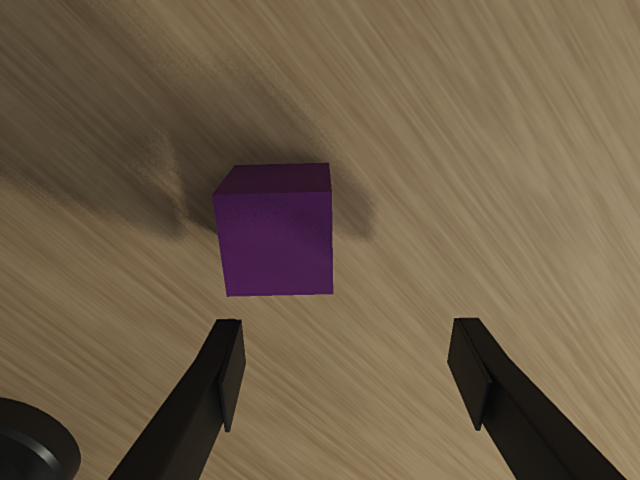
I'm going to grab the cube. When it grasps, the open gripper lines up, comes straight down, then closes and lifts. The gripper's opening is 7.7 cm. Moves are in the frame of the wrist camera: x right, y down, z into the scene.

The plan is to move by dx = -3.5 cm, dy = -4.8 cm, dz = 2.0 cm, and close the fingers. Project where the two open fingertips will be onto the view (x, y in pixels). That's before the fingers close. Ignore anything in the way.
(170, 216) and (352, 215)

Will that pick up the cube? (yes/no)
yes

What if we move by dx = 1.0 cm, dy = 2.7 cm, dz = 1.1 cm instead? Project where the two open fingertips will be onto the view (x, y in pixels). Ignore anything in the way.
(274, 400) and (465, 399)

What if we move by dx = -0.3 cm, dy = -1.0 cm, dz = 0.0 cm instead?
(235, 316) and (441, 314)

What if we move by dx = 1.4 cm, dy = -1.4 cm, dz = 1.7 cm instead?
(285, 297) and (469, 296)
